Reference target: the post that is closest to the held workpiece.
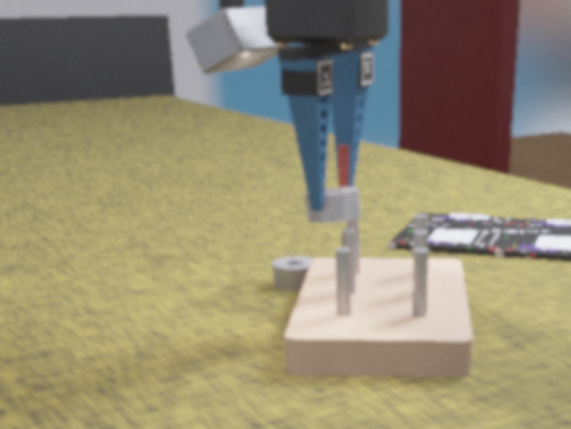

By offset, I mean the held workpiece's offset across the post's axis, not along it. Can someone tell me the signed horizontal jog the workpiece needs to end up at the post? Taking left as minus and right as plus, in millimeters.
+8 mm
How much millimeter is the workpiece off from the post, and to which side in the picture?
8 mm to the left
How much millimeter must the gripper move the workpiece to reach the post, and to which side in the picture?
8 mm to the right
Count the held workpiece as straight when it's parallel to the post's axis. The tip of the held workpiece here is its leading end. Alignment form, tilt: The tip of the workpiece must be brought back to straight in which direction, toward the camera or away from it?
The tip must be brought back 5° away from the camera.
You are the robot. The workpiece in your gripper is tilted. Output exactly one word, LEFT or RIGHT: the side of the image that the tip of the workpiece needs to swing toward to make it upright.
LEFT
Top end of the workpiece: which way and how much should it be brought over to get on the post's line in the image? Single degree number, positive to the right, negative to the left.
5°
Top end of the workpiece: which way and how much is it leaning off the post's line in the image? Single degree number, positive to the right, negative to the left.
-5°
